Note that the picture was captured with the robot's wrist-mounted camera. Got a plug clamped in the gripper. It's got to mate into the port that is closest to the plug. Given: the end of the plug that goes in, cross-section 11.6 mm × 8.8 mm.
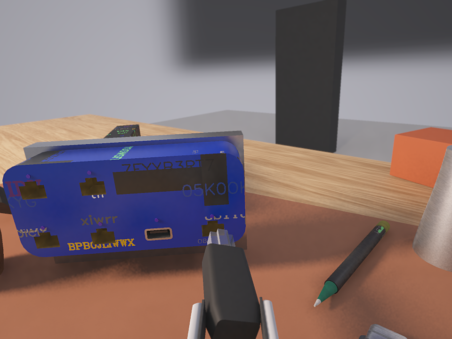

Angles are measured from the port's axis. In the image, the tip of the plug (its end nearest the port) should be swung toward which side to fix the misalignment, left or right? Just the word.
right

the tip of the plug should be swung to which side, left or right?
right

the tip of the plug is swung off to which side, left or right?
left

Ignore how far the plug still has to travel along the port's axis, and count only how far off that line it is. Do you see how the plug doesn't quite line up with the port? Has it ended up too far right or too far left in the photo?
It's ended up too far right.

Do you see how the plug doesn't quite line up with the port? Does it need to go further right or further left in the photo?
It needs to go further left.

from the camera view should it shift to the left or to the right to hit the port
to the left

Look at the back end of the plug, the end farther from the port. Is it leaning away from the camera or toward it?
Away

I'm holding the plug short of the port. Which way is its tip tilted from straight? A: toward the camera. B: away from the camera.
A

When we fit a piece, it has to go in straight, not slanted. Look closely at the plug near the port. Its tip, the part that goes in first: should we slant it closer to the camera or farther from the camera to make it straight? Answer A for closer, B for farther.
B

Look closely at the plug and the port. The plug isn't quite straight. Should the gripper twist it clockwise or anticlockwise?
anticlockwise

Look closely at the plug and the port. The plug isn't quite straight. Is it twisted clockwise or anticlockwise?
clockwise

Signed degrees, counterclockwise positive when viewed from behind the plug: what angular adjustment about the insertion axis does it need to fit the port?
+17

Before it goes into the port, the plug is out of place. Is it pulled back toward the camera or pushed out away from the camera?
Pulled back
